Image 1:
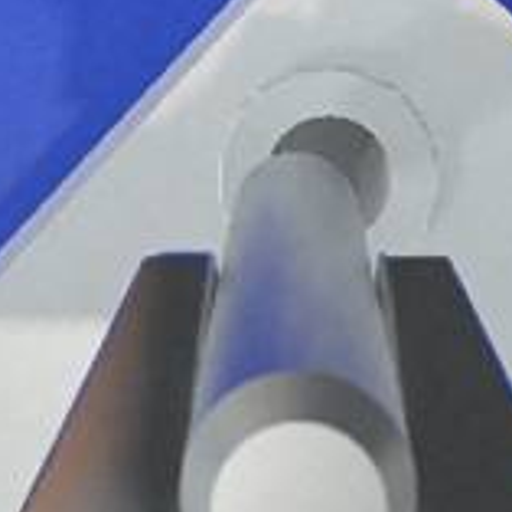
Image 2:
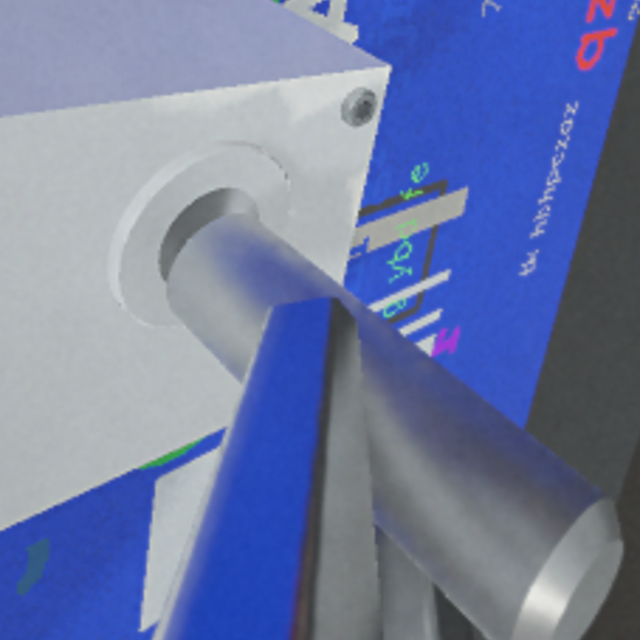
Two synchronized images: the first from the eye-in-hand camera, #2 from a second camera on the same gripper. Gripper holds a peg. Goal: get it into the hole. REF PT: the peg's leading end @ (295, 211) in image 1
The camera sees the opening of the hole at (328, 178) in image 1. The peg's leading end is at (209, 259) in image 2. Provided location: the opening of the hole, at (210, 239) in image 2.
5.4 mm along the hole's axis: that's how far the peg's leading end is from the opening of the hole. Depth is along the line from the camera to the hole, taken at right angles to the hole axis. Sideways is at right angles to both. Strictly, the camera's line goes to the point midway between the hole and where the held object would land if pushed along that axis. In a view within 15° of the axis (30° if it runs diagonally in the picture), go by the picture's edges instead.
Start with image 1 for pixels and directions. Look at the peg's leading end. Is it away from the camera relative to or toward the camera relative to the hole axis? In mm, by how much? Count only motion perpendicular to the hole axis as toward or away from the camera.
Away, 2 mm
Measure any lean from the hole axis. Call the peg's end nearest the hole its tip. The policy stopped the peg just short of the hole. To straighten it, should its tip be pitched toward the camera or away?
Its tip should be pitched toward the camera.
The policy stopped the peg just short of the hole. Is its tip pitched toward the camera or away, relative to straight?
Its tip is pitched away from the camera.
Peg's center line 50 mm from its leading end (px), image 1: (298, 493)
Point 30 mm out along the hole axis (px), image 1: (340, 298)
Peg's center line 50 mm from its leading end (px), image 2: (568, 583)
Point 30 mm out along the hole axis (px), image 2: (368, 392)
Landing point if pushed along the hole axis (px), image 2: (185, 235)
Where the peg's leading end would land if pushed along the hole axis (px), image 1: (295, 193)
